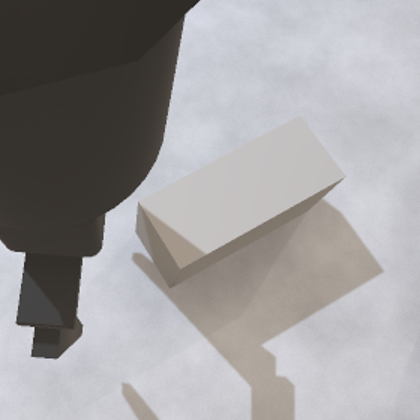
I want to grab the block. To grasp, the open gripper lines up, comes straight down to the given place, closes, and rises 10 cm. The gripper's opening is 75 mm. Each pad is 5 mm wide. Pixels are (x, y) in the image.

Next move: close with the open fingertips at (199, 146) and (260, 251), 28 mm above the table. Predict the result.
It's held firmly, and lifts cleanly.
